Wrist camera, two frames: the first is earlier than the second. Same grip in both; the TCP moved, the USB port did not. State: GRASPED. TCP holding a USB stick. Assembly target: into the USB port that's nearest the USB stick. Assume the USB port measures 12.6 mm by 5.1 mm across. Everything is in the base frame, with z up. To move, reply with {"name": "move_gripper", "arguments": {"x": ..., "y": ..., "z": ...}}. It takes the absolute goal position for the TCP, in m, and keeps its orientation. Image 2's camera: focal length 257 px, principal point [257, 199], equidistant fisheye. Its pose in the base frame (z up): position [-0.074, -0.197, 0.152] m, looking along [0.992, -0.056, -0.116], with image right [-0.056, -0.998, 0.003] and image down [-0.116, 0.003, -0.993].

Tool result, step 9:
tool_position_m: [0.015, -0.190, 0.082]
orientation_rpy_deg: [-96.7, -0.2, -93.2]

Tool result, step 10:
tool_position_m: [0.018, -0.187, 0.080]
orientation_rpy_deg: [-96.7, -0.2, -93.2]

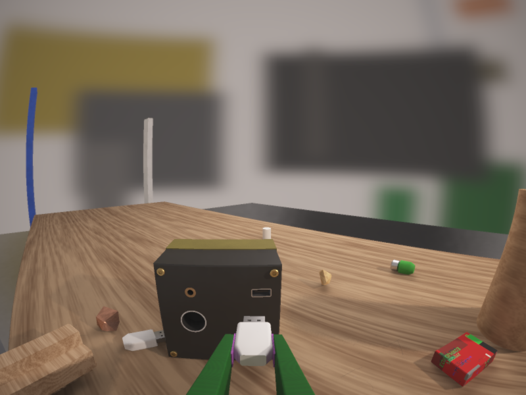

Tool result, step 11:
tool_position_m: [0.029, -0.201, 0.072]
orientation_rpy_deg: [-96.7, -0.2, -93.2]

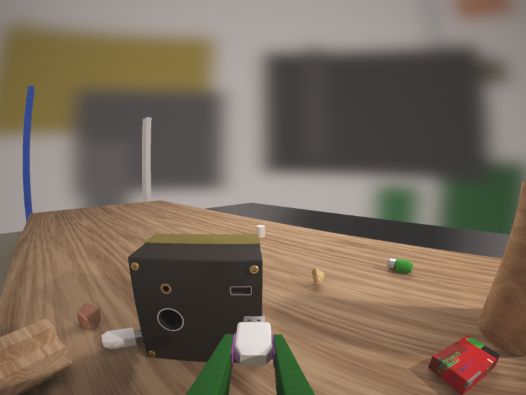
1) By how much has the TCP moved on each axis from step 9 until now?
[0.014, -0.011, -0.010]
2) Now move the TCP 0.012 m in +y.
{"name": "move_gripper", "arguments": {"x": 0.029, "y": -0.189, "z": 0.072}}
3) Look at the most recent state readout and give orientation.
[-96.7, -0.2, -93.2]
